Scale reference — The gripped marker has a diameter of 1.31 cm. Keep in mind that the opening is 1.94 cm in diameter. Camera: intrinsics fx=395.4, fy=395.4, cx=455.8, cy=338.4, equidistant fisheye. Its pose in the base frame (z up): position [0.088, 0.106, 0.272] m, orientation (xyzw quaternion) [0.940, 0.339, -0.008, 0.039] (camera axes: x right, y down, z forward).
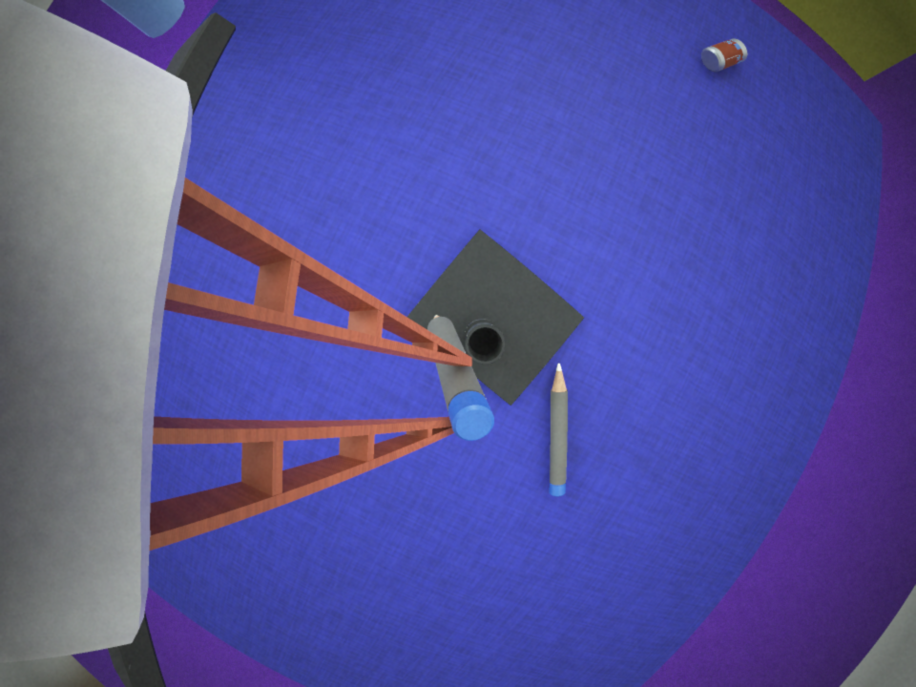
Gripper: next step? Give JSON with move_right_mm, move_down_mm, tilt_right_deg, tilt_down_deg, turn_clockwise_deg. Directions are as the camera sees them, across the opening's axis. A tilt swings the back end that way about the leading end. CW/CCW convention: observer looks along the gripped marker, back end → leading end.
{"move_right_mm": 27.0, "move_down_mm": 15.9, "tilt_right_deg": -11, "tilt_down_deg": -17, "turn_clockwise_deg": 0}

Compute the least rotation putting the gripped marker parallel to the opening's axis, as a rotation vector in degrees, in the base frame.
[-6, -20, 0]

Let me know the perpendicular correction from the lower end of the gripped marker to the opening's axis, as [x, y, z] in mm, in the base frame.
[30.9, 4.9, 0.0]

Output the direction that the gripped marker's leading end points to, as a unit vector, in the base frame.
[-0.34, 0.11, -0.93]

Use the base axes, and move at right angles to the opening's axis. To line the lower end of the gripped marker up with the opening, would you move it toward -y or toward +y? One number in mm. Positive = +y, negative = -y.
4.9

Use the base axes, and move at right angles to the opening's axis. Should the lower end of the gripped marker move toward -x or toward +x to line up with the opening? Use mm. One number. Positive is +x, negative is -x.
30.9
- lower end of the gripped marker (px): (436, 316)
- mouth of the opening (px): (485, 344)
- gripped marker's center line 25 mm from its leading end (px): (441, 332)
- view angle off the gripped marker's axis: 19 deg
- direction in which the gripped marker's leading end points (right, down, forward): [-0.15, -0.36, 0.92]
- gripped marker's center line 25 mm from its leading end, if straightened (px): (431, 317)
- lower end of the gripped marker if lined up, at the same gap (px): (485, 345)
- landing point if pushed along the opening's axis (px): (437, 316)
